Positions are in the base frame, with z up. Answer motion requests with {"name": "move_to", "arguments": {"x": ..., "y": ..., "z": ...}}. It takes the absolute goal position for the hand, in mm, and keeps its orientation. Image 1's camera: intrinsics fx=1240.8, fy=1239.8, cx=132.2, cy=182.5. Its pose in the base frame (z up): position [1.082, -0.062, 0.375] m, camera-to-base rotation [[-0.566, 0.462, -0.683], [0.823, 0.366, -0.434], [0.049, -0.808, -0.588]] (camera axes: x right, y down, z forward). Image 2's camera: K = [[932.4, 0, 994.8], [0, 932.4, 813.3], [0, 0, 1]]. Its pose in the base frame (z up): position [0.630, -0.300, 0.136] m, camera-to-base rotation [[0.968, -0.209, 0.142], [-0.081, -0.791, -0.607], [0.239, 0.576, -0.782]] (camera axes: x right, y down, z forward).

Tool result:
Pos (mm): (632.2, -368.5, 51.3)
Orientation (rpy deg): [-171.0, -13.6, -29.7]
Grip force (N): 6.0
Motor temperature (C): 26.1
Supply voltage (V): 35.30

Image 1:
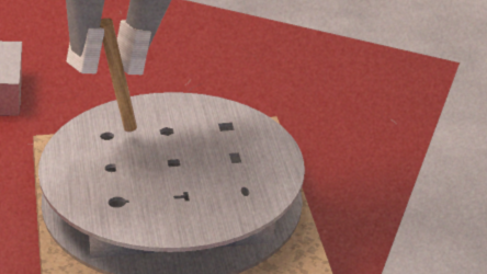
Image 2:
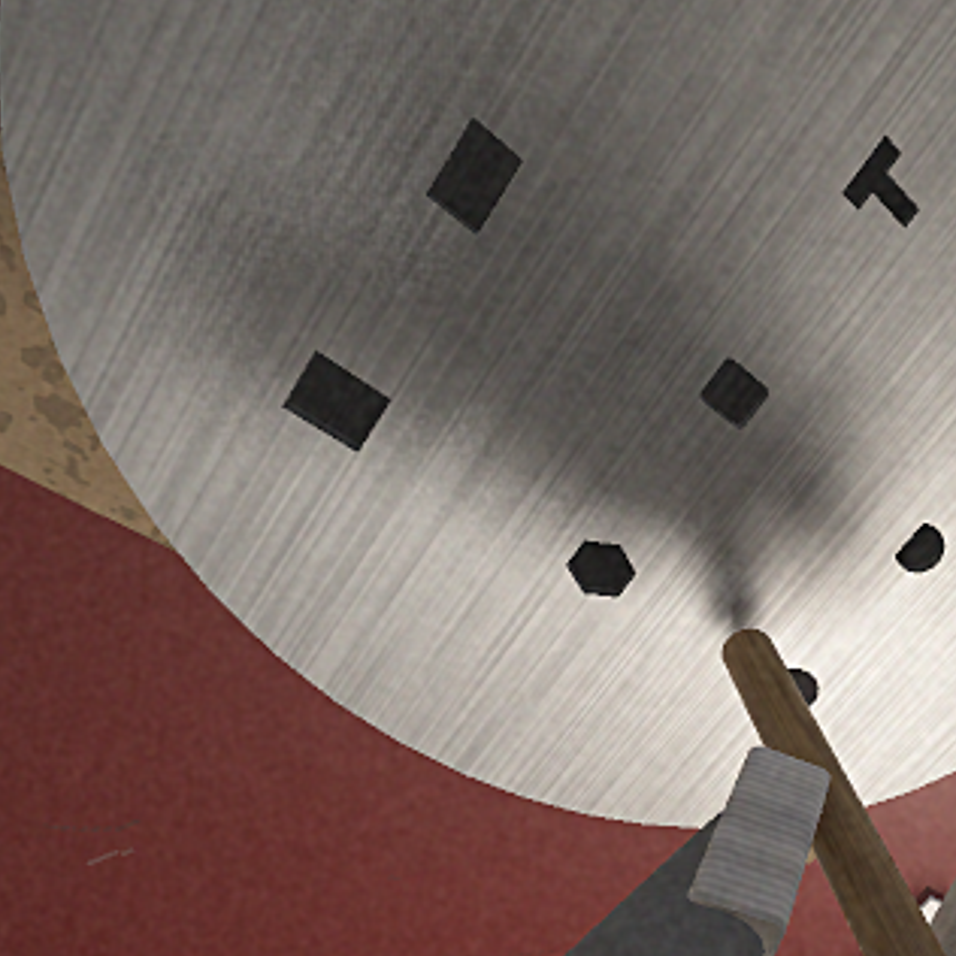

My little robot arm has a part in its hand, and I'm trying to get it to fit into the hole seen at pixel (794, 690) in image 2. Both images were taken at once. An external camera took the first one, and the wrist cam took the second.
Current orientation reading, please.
[-171.0, -13.6, -29.7]

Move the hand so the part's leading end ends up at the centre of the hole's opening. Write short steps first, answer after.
Now at (632.2, -368.5, 51.3)
Move by (4.6, -11.6, -7.9)
x: 632.2 + 4.6 = 636.8
y: -368.5 - 11.6 = -380.1
z: 51.3 - 7.9 = 43.4
Final answer: {"name": "move_to", "arguments": {"x": 636.8, "y": -380.1, "z": 43.4}}

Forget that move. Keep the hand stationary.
{"name": "move_to", "arguments": {"x": 632.2, "y": -368.5, "z": 51.3}}
